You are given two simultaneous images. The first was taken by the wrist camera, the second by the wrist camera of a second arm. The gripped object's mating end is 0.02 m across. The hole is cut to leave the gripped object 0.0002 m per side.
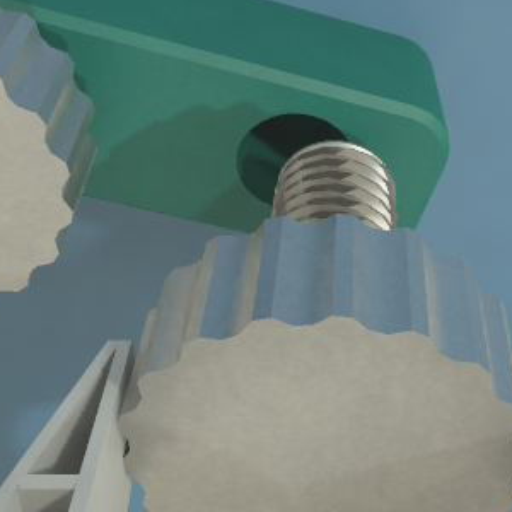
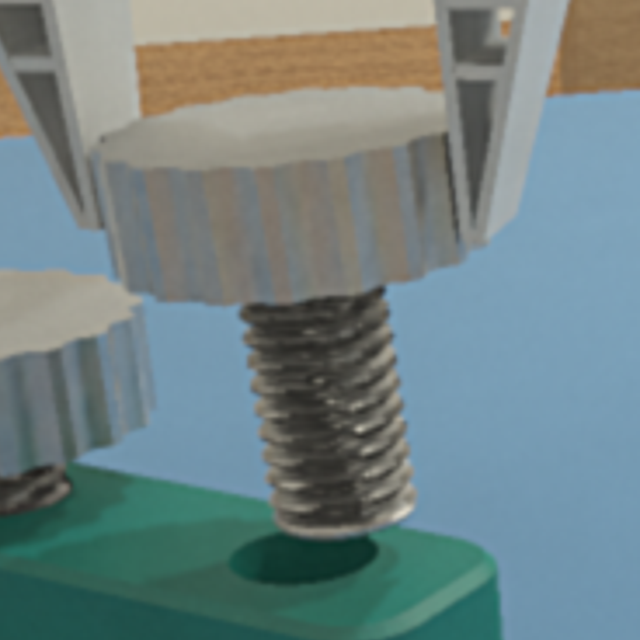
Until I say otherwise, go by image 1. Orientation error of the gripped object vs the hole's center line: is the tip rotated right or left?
Right

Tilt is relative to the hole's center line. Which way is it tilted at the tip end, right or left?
right

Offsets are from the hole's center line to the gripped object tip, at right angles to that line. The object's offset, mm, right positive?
6.8 mm

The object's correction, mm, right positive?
-6.8 mm

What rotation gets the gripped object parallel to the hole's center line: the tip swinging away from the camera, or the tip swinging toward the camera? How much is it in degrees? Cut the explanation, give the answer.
0°

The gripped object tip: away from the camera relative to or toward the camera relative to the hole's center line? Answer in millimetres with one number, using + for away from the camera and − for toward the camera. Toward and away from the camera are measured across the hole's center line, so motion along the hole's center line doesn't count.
0.0
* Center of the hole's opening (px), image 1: (295,163)
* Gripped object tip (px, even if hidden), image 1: (335,186)
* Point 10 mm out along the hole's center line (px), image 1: (294,199)
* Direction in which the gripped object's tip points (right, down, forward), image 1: [0.05, -0.53, 0.84]
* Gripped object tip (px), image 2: (346,514)
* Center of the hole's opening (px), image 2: (303,555)
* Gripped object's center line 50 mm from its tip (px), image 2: (288,144)
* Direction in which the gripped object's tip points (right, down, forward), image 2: [0.07, 0.90, 0.43]
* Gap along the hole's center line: 6.5 mm
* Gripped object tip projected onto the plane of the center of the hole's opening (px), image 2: (350,558)
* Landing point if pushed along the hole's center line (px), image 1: (334,163)

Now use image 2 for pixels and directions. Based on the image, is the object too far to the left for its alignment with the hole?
No

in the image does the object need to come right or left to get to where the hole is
left

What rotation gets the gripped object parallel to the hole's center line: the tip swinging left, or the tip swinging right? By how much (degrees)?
Left, 3°
